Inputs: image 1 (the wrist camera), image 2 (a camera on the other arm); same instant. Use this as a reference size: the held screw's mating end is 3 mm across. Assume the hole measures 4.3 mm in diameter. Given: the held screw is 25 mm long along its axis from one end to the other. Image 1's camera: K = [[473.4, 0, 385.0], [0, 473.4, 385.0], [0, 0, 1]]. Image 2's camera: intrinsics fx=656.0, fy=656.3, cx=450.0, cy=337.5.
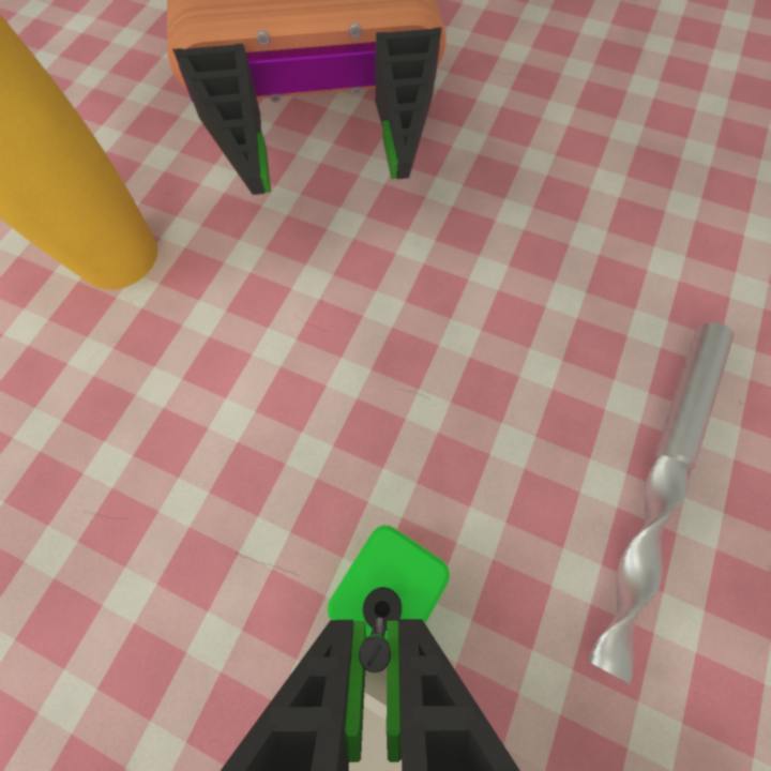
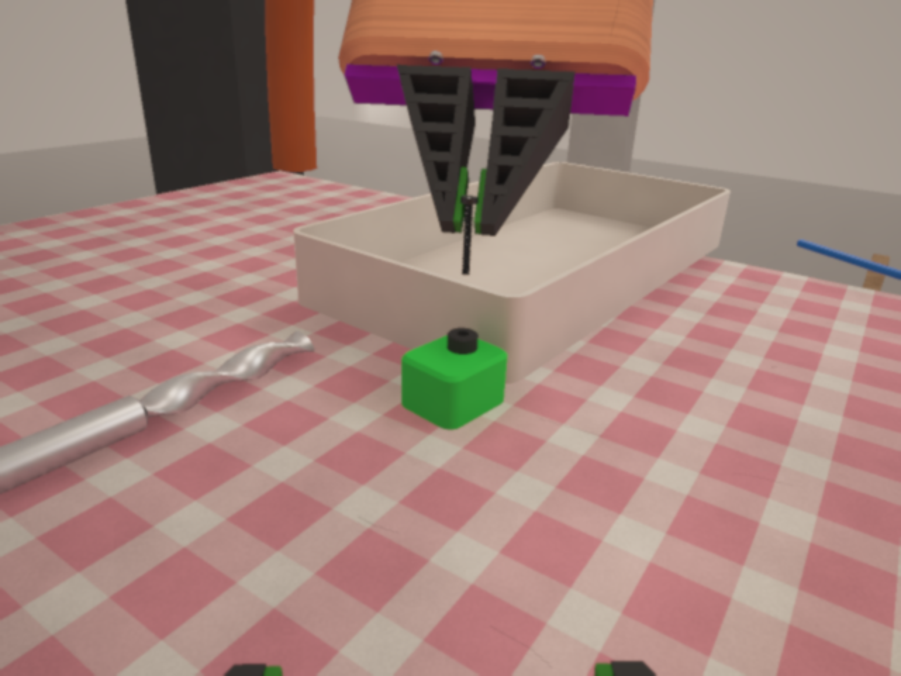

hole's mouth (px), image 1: (382, 609)
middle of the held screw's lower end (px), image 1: (379, 624)
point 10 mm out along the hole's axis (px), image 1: (380, 612)
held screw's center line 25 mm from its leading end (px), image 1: (374, 654)
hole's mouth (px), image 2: (462, 333)
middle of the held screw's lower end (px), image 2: (465, 274)
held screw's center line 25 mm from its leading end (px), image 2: (469, 197)
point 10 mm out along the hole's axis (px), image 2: (464, 306)
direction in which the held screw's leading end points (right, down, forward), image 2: [-0.04, 0.94, 0.35]
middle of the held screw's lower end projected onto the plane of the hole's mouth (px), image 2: (463, 331)
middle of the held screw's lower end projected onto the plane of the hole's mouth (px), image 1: (382, 615)
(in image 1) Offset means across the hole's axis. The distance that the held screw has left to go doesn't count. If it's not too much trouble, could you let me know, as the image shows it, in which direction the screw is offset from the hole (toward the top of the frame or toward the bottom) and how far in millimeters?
Toward the bottom of the frame, 1.5 mm
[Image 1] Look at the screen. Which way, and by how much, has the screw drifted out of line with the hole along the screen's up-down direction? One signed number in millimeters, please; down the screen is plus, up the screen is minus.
+1.5 mm
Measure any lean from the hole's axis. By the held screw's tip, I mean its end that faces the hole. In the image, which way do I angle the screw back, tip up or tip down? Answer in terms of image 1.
Tip down
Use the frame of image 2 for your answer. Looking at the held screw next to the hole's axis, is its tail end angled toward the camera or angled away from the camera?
away
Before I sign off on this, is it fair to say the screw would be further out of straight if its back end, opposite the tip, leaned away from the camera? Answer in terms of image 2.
Yes
